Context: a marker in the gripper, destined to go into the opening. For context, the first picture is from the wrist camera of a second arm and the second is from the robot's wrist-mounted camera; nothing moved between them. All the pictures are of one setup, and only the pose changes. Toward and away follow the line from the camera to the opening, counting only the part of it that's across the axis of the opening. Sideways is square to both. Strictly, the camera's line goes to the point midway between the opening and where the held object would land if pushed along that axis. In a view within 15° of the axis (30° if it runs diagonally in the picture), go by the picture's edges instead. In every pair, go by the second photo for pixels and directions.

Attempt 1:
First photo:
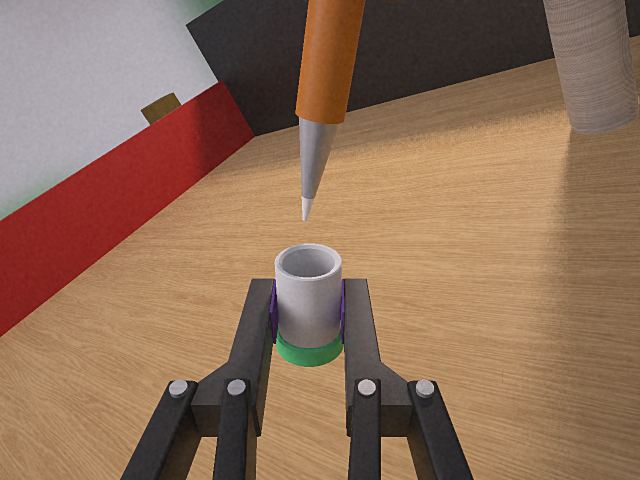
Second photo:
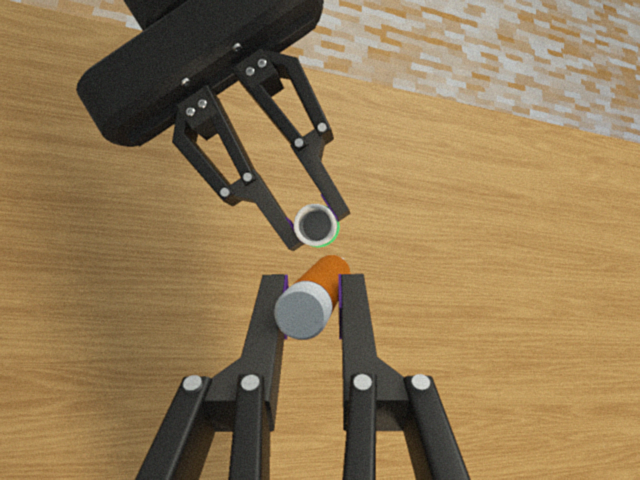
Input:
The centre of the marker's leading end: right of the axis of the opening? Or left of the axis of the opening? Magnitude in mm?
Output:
right, 14.4 mm

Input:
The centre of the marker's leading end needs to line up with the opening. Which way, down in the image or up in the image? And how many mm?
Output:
up, 17.7 mm

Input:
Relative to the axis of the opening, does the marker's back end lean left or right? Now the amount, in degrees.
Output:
left, 6°

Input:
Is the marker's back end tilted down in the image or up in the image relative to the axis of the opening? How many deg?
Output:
down, 6°

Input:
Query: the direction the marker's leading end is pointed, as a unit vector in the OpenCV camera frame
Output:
[0.14, -0.13, 0.98]

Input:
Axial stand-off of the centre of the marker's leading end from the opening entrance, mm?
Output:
2.6 mm

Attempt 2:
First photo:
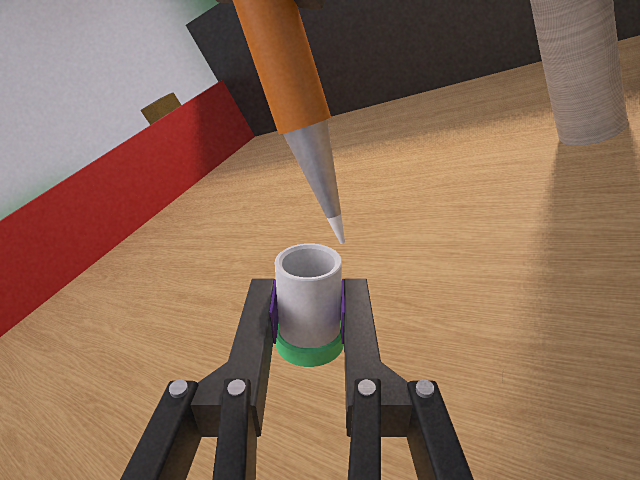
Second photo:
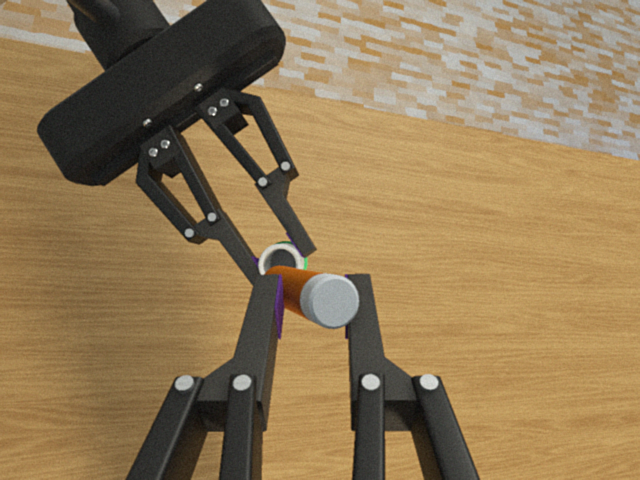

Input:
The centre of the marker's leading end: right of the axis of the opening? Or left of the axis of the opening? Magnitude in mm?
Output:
left, 8.9 mm

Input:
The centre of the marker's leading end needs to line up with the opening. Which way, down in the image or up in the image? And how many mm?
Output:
up, 6.3 mm

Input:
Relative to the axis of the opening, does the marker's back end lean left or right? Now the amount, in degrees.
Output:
right, 22°

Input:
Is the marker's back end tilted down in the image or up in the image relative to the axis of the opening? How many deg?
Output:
0°

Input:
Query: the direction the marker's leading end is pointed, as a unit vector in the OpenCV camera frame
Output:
[-0.36, 0.00, 0.93]

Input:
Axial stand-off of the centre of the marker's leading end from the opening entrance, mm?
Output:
6.7 mm

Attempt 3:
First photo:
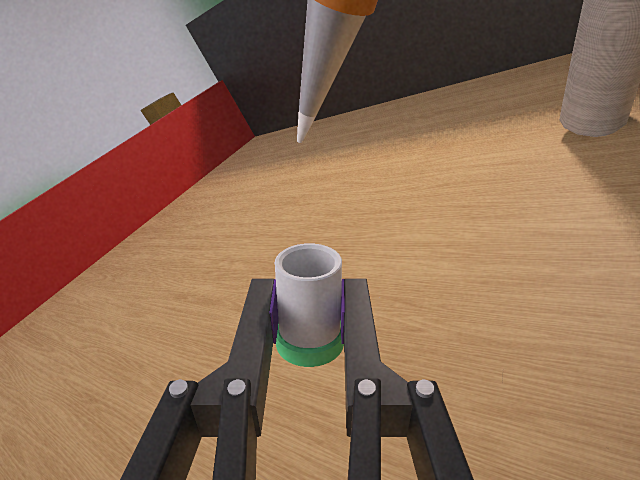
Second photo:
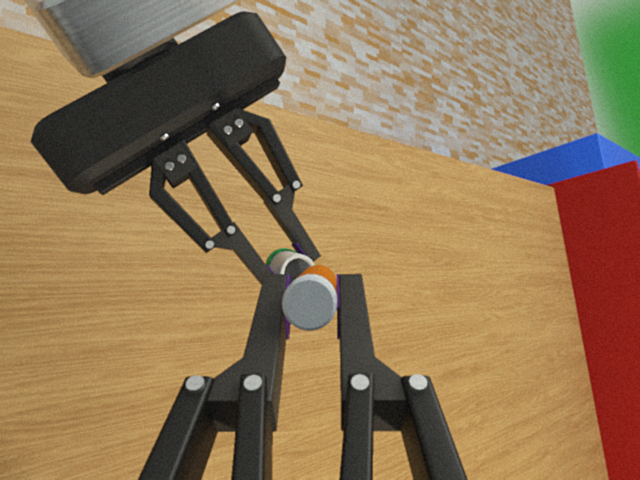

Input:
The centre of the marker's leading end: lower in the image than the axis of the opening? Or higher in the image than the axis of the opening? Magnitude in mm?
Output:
higher, 2.6 mm

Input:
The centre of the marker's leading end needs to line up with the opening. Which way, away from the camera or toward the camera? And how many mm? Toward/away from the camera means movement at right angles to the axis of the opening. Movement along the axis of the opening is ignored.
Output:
away, 1.2 mm

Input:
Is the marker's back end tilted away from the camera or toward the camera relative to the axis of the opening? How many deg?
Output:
toward, 21°

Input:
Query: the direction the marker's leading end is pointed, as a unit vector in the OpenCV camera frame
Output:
[0.01, -0.01, 1.00]

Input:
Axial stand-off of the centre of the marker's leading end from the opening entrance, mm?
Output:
40.5 mm

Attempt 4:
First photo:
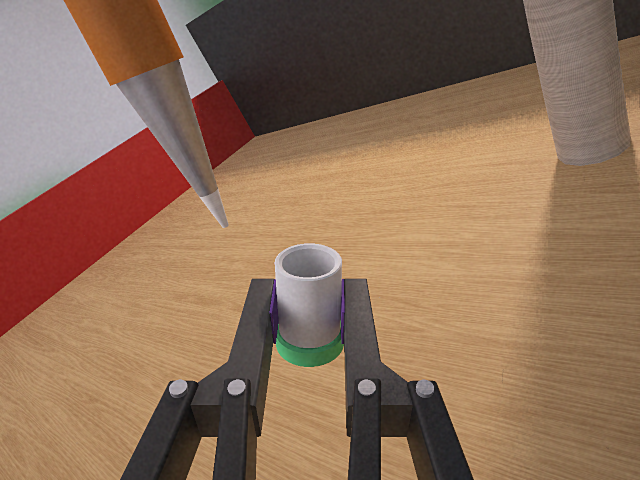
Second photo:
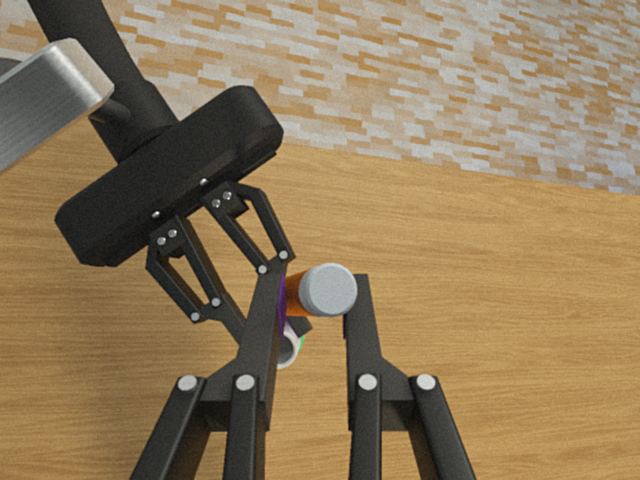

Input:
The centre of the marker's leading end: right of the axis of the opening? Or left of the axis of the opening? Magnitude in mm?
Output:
right, 0.3 mm

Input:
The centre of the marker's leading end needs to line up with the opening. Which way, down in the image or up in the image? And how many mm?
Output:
down, 32.1 mm

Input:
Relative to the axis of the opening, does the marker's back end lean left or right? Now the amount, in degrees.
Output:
right, 18°

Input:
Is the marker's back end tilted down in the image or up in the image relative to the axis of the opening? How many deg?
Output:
up, 8°

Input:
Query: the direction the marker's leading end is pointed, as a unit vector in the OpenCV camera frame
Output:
[-0.30, 0.14, 0.94]

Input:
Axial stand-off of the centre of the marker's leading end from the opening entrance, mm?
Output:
26.9 mm

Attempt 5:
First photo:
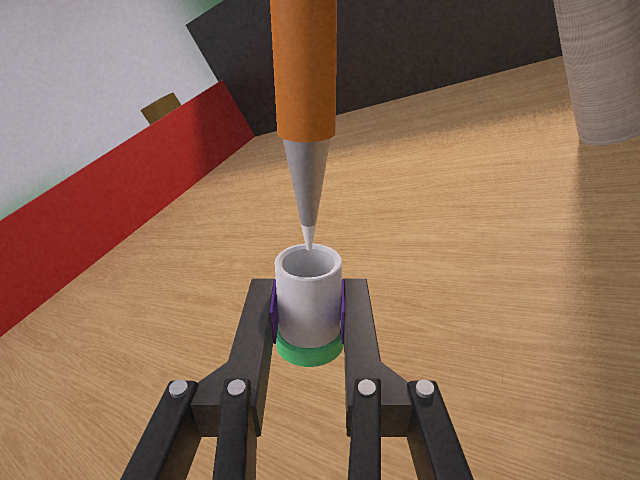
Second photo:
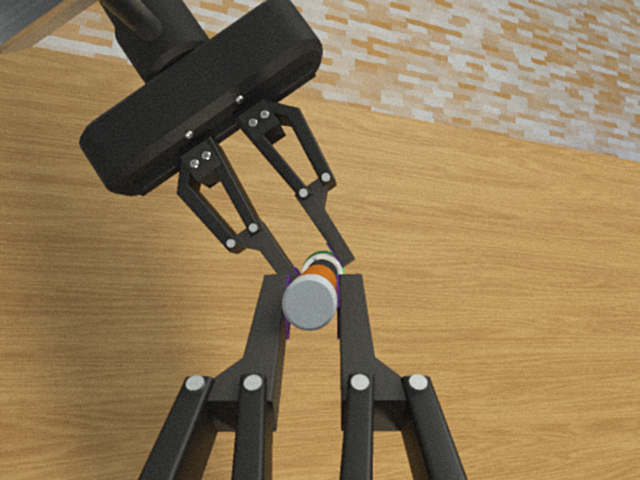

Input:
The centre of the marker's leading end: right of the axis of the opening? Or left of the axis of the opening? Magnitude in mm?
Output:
left, 0.3 mm

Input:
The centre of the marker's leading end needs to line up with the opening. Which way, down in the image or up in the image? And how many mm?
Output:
up, 0.1 mm

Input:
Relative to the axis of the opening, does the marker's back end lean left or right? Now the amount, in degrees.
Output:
0°

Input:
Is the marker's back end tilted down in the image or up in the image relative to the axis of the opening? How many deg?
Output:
0°

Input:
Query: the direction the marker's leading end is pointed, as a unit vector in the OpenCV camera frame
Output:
[0.01, -0.01, 1.00]

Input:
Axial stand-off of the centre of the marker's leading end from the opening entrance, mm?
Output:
4.3 mm

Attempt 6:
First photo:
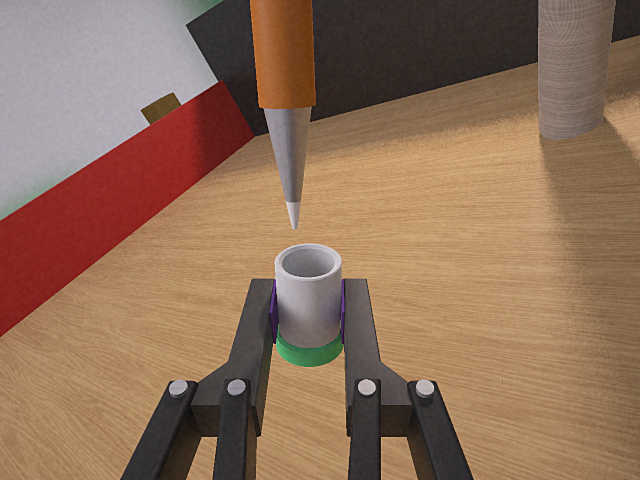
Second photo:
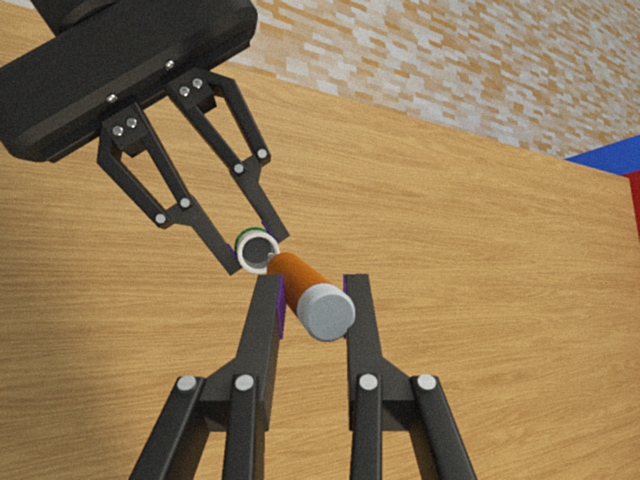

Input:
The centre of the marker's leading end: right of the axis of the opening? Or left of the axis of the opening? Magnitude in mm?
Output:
right, 4.9 mm

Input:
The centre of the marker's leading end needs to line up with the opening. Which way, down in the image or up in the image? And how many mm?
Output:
down, 0.1 mm

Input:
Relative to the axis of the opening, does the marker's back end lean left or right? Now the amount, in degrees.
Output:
right, 5°

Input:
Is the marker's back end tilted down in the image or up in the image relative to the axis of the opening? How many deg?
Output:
down, 5°

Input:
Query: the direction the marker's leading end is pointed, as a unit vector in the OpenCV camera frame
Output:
[-0.30, -0.16, 0.94]

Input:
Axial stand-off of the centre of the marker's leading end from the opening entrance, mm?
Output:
10.3 mm
